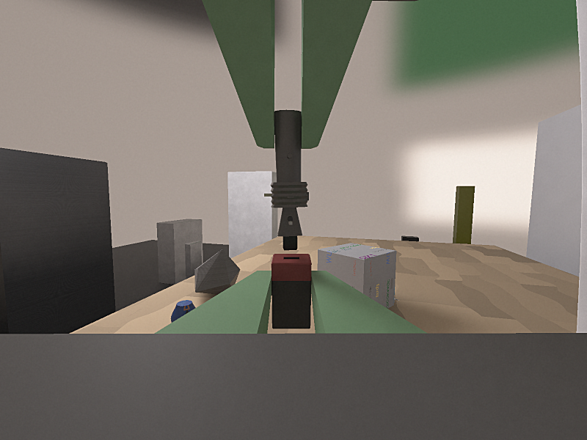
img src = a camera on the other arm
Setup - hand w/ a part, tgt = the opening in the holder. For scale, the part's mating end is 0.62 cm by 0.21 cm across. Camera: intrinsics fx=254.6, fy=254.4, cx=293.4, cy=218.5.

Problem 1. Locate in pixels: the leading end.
(290, 249)
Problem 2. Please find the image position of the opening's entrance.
(291, 258)
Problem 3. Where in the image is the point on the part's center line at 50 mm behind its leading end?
(288, 131)
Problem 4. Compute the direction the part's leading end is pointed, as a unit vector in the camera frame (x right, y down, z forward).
[0.02, 0.99, 0.14]
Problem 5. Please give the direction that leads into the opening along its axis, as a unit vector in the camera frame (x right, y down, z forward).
[0.00, 0.98, 0.19]
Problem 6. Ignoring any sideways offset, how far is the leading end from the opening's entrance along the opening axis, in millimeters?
2.0 mm
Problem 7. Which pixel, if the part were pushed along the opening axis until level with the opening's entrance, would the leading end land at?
(290, 254)
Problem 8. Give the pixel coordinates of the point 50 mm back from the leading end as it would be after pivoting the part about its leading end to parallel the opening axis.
(290, 130)
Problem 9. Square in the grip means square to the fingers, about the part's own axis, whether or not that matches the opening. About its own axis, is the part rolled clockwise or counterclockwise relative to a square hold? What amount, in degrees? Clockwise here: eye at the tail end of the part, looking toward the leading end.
Can't tell exactly from this view: somewhere between 15° clockwise and 19° counterclockwise. I'd look again from closer, or from another side.
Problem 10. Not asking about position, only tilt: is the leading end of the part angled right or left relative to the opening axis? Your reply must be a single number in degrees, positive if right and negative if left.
1
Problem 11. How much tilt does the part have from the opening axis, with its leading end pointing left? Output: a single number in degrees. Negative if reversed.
-1
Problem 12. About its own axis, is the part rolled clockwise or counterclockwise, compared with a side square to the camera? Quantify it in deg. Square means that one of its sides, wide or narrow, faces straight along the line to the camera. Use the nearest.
Can't tell exactly from this view: somewhere between 19° clockwise and 14° counterclockwise. A closer look or another angle would help.
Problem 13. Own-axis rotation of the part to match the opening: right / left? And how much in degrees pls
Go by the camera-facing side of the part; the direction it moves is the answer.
Unclear from this view: probably between 26° left and 8° right. A closer look or another angle would help.
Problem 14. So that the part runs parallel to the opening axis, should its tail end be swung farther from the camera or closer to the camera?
closer
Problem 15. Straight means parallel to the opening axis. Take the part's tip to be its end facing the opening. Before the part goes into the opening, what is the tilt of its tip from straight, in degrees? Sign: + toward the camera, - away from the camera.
+3°
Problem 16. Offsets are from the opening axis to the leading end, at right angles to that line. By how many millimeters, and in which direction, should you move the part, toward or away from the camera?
5.4 mm toward the camera
